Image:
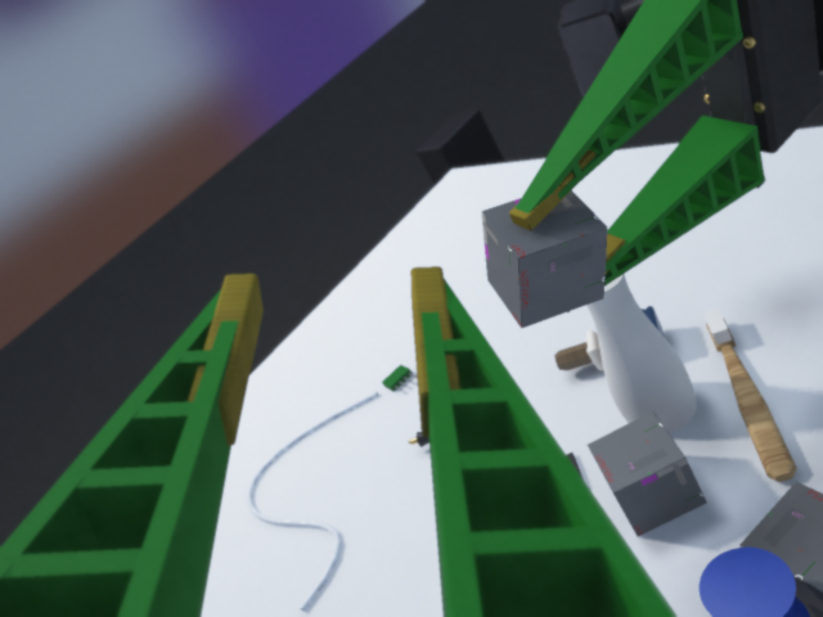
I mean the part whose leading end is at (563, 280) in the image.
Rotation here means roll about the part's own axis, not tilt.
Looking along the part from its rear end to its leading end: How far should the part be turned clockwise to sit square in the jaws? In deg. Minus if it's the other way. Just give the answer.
17
